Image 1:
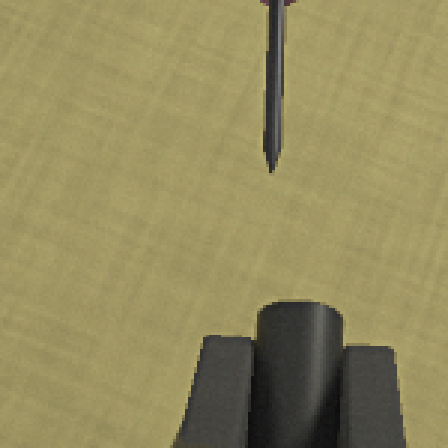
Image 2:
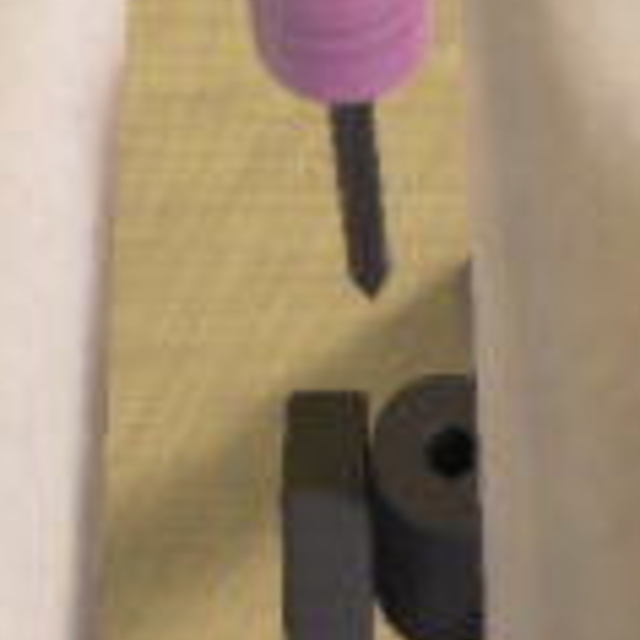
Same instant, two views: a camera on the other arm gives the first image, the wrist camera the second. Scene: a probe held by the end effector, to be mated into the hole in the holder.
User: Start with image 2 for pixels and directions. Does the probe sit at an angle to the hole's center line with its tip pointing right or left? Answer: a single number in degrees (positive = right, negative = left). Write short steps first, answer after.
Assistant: Tip at (372, 298)
30 mm back along its center line: (344, 55)
If it were straight, that would be at (368, 54)
The difference has a component of 23.9 px left
At about 18.04 px/mm, that's 23.9 / 18.04 = 1.3 mm
Its rear end leans asin(1.3 / 30) = 2° that way, so its tip points right
Final answer: 2

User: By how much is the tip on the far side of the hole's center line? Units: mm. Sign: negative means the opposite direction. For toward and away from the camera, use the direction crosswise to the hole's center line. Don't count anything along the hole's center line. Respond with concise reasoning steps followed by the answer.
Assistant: Image 2: tip at (372, 298), hole at (450, 450)
Image 1: tip at (271, 174), hole at (300, 314)
Let g be the gap along the axis, d the offset away from image 2's camera, and s the offset to the right in image 2
s ≈ -5.5 mm
In image 2 it looks 8.7 mm out along the axis: 0.37 g + 0.93 d + 0.04 s = 8.7
In image 1 it looks 19.3 mm out along the axis: 0.93 g - 0.36 d + 0.02 s = 19.3
Solving: g = 21.3 mm, d = 1.1 mm
Final answer: 1.1
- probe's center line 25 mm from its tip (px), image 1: (276, 29)
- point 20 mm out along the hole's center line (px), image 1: (309, 180)
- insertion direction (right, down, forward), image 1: [-0.07, 0.88, -0.47]
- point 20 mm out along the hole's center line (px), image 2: (456, 325)
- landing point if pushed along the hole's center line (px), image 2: (373, 432)
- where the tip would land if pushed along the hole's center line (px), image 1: (259, 315)

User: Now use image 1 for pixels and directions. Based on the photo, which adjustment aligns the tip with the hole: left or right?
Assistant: right

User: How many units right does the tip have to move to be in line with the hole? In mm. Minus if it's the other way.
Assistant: 5.4
